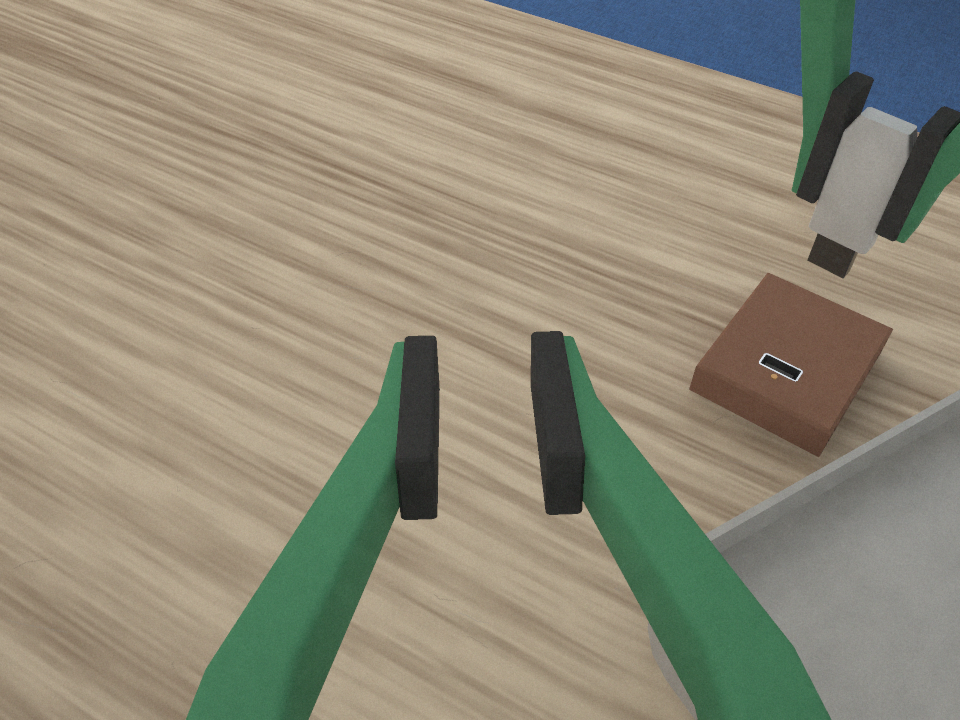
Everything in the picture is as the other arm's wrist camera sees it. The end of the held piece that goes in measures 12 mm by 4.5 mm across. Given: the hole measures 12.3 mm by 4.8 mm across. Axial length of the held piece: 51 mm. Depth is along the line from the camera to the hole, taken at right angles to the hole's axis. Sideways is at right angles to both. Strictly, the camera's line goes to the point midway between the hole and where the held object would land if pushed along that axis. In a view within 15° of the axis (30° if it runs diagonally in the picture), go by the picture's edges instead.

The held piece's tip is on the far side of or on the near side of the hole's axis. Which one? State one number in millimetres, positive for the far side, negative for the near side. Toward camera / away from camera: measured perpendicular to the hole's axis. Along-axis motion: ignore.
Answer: +12
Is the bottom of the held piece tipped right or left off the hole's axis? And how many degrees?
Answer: 0°
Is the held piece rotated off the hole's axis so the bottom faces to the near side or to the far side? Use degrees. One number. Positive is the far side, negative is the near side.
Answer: 0
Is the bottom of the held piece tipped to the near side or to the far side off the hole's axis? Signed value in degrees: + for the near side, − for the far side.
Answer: 0
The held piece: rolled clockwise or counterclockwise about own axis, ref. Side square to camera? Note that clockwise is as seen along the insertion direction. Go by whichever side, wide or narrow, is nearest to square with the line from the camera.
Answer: clockwise
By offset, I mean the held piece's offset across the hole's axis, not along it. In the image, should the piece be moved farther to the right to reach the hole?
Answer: No
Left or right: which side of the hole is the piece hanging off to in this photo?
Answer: right
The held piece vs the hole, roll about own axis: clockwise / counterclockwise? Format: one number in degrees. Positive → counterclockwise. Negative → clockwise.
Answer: -5
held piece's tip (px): (828, 266)
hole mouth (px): (780, 367)
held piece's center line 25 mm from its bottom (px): (855, 200)
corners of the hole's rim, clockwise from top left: (766, 354), (801, 371), (795, 380), (760, 363)
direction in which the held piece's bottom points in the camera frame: [-0.01, 0.65, 0.76]
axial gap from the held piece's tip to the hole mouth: 36 mm
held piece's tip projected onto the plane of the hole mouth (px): (795, 345)
